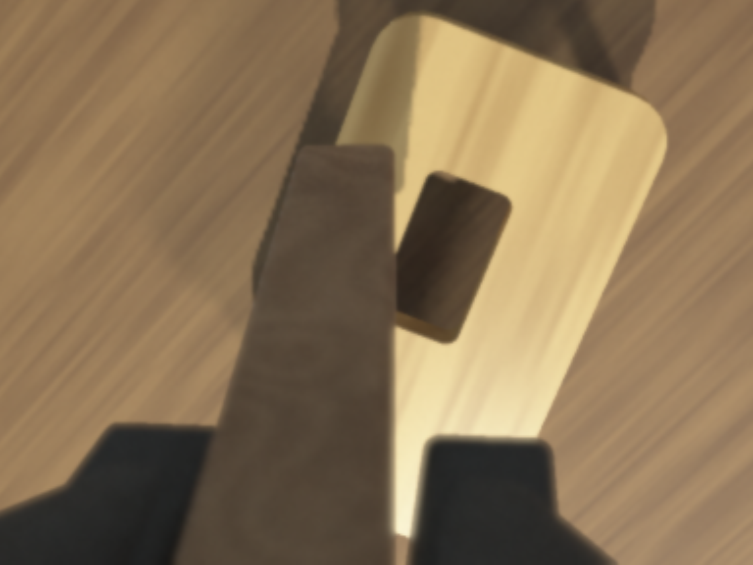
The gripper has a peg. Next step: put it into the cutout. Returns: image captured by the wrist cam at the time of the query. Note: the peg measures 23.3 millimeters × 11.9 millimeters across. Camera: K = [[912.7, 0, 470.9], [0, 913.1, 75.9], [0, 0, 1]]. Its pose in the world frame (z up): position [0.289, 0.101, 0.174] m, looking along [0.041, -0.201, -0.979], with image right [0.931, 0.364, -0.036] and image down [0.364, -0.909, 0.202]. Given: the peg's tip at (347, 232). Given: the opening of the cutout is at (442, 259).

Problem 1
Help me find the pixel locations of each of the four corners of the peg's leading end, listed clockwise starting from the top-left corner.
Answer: (297, 145), (395, 144), (395, 314), (302, 316)
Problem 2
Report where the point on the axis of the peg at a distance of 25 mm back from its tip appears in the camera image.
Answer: (335, 339)
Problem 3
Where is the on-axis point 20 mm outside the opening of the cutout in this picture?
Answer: (431, 325)
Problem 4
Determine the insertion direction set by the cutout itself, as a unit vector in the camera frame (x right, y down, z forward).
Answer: [0.04, -0.20, 0.98]
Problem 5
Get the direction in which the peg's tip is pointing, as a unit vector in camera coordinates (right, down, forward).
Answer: [-0.08, -0.26, 0.96]
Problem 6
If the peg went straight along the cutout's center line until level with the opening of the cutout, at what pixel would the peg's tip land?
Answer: (363, 198)
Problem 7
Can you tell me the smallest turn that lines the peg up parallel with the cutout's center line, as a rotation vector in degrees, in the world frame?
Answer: [-1, -7, 0]
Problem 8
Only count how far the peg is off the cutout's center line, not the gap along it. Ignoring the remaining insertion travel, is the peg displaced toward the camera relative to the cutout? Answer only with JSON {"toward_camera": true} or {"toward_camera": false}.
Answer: {"toward_camera": true}
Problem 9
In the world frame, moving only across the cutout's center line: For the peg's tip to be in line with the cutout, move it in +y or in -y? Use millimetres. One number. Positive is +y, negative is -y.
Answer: -4
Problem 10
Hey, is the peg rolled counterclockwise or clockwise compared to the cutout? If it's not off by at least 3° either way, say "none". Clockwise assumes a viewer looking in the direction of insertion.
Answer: Counterclockwise
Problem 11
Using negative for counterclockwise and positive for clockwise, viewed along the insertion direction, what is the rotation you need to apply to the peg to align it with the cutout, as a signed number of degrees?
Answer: +20°
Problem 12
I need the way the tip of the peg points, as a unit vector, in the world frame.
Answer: [-0.13, 0.02, -0.99]
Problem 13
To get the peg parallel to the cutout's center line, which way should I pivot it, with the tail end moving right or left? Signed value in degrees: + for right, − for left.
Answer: -7
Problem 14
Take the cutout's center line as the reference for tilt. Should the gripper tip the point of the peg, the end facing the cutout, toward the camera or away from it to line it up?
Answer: Away from it
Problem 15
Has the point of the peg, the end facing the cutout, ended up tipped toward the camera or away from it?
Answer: Toward the camera
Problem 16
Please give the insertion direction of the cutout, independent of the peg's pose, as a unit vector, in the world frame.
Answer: [0.00, 0.00, -1.00]
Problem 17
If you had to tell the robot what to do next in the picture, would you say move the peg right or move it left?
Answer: I'd say move it right.
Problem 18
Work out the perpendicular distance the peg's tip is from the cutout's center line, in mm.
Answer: 14 mm
